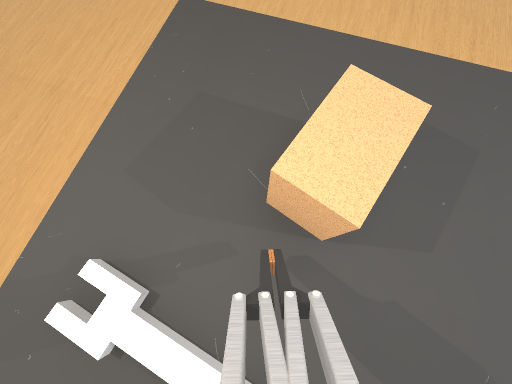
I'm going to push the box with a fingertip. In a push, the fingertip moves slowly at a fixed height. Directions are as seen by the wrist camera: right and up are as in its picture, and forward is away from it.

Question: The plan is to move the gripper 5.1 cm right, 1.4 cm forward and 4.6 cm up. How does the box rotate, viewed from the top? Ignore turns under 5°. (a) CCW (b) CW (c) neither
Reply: a

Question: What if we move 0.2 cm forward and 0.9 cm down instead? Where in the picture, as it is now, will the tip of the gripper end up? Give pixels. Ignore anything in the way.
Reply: (270, 265)
